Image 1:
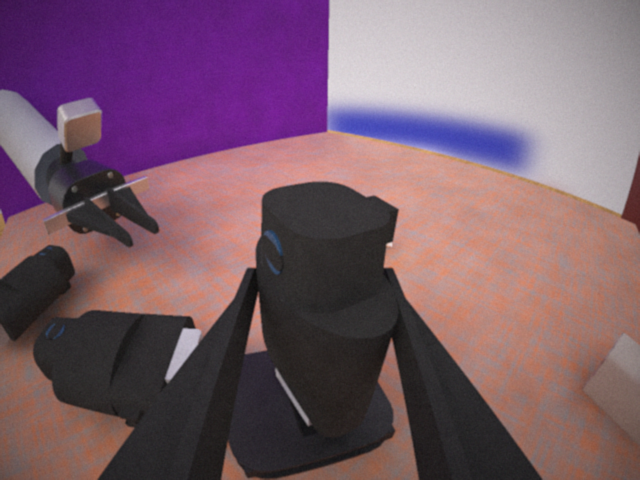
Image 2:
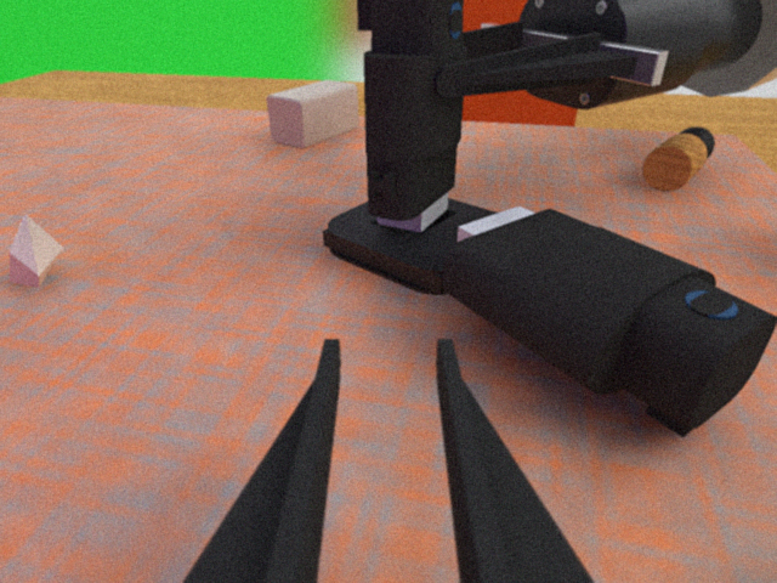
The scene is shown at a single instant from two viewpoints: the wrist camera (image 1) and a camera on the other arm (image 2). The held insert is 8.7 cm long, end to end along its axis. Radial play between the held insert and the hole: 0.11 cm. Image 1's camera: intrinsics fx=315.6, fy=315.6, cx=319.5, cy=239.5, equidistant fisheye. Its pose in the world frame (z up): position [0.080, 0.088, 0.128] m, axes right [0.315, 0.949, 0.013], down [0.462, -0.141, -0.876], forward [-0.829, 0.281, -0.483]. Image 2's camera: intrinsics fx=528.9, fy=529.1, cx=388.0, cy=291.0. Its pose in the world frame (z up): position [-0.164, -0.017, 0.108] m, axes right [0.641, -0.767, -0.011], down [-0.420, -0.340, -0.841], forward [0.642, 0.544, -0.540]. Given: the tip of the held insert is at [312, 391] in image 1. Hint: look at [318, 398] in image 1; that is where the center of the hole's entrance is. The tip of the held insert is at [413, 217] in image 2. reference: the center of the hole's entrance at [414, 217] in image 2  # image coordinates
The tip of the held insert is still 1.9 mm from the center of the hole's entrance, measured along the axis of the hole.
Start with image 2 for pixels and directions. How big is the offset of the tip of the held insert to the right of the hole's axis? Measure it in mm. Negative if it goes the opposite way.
0
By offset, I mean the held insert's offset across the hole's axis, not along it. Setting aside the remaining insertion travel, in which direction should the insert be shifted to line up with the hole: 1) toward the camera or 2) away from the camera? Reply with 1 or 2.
2
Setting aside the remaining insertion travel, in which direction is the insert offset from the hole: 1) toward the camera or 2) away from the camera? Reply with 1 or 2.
1
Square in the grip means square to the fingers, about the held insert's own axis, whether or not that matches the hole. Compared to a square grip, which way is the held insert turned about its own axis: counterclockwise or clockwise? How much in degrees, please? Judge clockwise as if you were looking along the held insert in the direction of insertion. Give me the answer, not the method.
31° counterclockwise
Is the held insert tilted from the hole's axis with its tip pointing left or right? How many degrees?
0°
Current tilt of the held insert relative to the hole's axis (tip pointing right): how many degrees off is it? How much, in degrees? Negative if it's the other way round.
0
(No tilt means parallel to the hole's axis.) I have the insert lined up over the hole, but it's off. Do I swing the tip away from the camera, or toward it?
Away from the camera.
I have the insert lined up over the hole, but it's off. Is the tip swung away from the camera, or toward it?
Toward the camera.
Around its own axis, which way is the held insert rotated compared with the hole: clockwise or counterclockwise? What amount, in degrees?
13° counterclockwise
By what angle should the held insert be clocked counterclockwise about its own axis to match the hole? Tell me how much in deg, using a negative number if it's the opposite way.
-13
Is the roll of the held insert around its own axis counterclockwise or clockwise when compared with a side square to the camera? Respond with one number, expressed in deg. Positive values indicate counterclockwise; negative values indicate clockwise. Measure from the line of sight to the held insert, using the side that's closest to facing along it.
-24
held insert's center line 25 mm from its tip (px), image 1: [314, 357]
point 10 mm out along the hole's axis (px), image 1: [318, 385]
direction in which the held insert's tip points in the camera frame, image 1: [-0.05, 0.86, 0.51]
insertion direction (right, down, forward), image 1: [-0.01, 0.88, 0.48]
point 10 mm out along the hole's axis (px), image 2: [414, 196]
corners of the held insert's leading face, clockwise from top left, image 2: [379, 224], [407, 203], [445, 210], [420, 232]
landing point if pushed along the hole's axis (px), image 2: [413, 221]
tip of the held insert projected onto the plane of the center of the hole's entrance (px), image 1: [312, 394]
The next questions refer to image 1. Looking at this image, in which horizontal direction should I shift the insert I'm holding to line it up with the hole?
To the right.
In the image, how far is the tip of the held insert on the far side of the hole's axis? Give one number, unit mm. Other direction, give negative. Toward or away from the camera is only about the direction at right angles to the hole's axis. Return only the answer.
2
